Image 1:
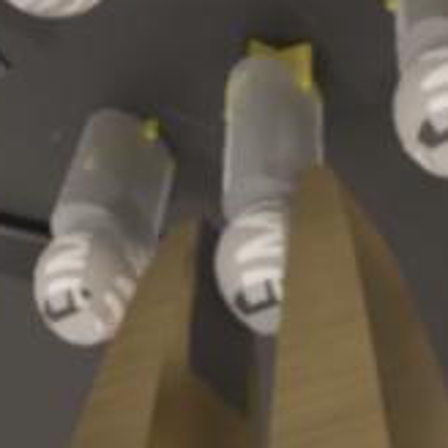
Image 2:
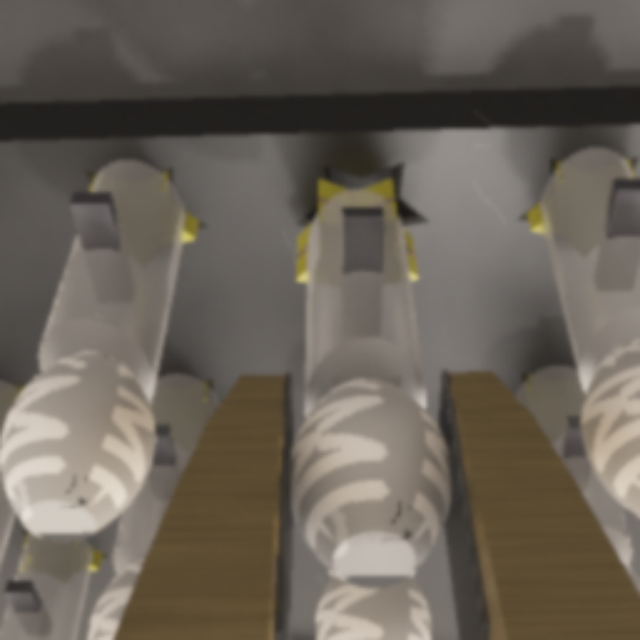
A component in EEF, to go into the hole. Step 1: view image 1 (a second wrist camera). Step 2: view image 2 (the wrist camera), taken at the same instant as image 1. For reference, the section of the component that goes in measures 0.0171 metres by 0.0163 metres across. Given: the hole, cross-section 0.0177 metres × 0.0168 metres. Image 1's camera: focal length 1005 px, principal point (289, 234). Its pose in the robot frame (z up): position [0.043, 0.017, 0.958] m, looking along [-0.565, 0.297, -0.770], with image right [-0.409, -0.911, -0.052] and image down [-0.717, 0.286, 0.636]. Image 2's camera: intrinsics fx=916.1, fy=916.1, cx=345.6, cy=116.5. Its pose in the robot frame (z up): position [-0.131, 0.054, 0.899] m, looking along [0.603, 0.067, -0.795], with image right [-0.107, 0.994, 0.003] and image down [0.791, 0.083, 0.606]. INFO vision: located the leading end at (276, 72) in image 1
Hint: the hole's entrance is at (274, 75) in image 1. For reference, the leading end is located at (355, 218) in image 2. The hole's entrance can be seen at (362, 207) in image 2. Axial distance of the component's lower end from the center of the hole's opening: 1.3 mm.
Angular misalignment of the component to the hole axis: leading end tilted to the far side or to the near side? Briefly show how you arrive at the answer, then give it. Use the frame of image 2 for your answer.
If it were straight, the component would be seen about 44° from end-on
It's seen about 35° from end-on
Its back end leans 44 - 35 = 9° to the near side, so its leading end points to the far side
So: Far side
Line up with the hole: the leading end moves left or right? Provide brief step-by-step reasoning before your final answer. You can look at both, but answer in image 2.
Leading end at (355, 218), hole at (362, 207)
Gap along the axis ≈ 1.3 mm
Pushed straight in, it lands at (354, 212)
Its miss has a component of 7.3 px left
Scale that way ≈ 6.69 px/mm
Offset = 7.3 / 6.69 = 1.1 mm
So: Right
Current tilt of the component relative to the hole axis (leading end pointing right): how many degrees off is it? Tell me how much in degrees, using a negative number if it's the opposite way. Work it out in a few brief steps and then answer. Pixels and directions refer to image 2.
Leading end at (355, 218)
50 mm back along its center line: (371, 506)
If it were straight, that would be at (360, 548)
The difference has a component of 12.0 px right
At about 9.7 px/mm, that's 12.0 / 9.7 = 1.2 mm
Its back end leans asin(1.2 / 50) = 1° that way, so its leading end points left
So: -1
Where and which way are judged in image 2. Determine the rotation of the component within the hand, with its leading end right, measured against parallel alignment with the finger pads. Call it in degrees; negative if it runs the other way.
0
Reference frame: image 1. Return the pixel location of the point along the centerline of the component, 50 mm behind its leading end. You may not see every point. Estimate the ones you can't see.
(274, 285)
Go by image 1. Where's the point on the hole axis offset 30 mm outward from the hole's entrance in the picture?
(262, 171)
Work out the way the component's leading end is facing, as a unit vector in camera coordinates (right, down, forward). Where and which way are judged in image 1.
[0.00, -0.74, 0.68]
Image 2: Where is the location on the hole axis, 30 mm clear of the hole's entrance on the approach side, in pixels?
(366, 374)
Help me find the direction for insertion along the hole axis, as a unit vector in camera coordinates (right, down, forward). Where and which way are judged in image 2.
[0.00, -0.61, 0.80]
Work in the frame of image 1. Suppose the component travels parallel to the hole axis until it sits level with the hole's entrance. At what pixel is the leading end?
(276, 68)
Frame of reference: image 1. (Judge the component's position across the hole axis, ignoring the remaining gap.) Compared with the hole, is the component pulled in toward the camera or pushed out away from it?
Pulled in
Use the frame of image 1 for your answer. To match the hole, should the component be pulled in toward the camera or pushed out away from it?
Pushed out
